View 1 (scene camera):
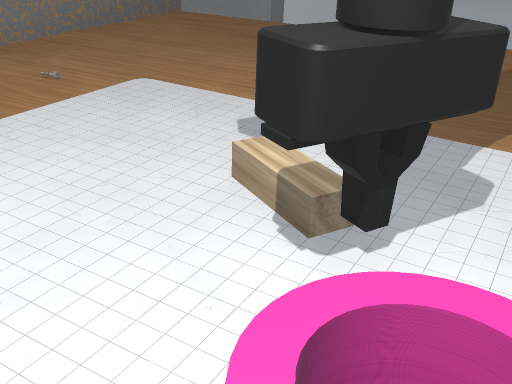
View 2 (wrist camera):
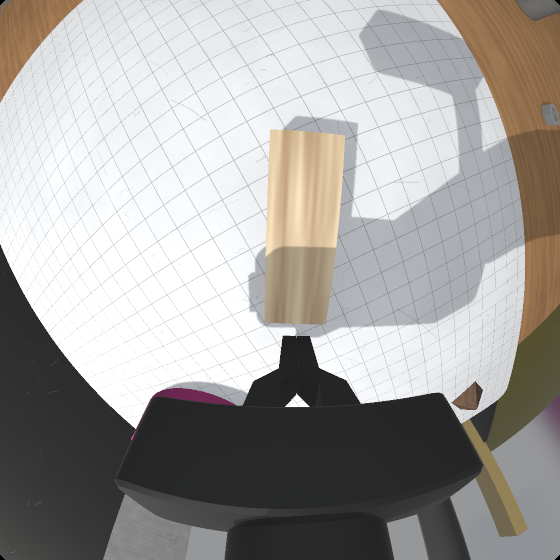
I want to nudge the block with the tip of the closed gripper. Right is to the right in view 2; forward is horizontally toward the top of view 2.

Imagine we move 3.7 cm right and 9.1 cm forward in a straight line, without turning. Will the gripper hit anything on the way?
Yes
